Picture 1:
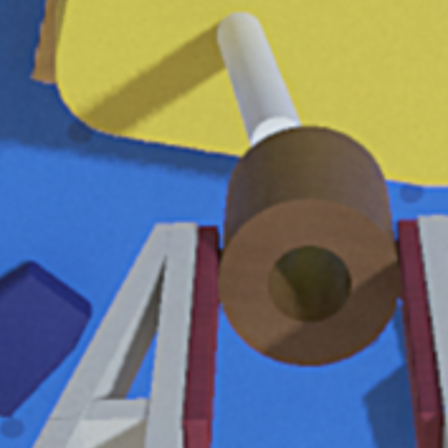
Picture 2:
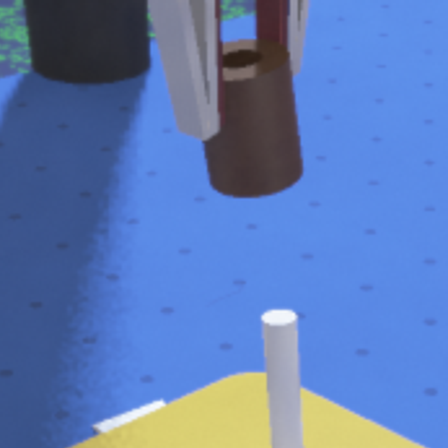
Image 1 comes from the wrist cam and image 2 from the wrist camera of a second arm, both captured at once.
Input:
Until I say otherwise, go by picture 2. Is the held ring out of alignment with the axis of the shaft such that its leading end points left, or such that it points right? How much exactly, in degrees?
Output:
4° right

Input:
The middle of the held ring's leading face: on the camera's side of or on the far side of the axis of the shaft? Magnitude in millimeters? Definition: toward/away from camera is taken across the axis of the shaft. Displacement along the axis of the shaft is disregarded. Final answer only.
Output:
1.6 mm to the far side

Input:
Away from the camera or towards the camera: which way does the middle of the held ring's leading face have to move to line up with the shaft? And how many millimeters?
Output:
1.6 mm towards

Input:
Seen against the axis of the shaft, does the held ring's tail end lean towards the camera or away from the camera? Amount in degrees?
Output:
6° towards

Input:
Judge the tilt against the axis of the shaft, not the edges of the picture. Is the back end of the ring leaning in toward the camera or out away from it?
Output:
toward
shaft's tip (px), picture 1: [278, 143]
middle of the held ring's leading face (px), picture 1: [307, 200]
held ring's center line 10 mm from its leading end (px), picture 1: [308, 241]
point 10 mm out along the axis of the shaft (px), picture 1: [289, 174]
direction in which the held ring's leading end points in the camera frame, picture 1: [-0.03, -0.29, 0.96]
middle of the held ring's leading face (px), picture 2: [256, 176]
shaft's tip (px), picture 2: [279, 317]
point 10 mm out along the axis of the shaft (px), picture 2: [275, 263]
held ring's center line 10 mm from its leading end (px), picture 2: [248, 117]
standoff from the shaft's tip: 24.6 mm
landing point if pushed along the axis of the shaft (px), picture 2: [266, 313]
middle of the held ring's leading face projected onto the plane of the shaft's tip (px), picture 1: [277, 120]
